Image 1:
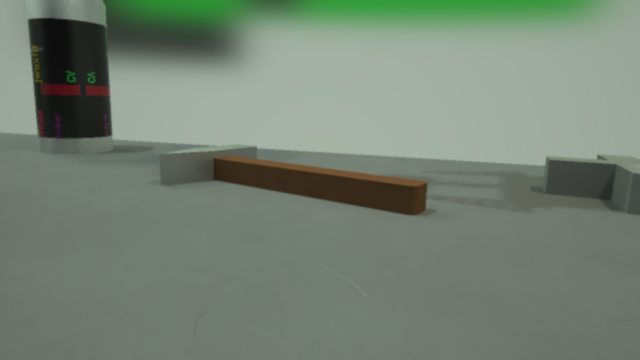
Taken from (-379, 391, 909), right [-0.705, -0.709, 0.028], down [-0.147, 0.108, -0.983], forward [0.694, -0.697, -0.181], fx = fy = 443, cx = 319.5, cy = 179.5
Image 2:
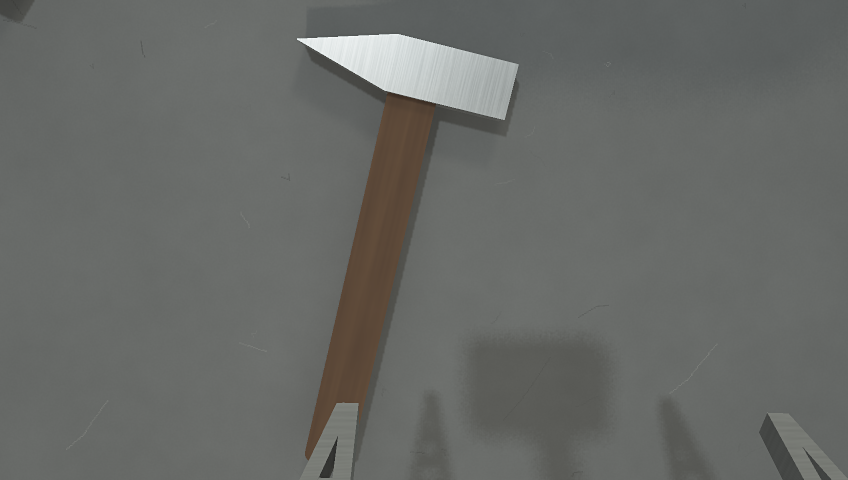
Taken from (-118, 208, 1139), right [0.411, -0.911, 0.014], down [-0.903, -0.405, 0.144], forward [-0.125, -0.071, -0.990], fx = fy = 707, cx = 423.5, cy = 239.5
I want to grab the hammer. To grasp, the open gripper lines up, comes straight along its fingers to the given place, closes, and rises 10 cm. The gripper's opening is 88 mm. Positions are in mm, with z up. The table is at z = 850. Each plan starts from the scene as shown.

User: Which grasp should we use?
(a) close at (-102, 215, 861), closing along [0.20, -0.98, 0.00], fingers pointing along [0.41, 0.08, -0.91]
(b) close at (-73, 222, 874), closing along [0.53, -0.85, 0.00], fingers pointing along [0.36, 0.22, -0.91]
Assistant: (a)

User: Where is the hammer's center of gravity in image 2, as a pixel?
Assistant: (418, 97)
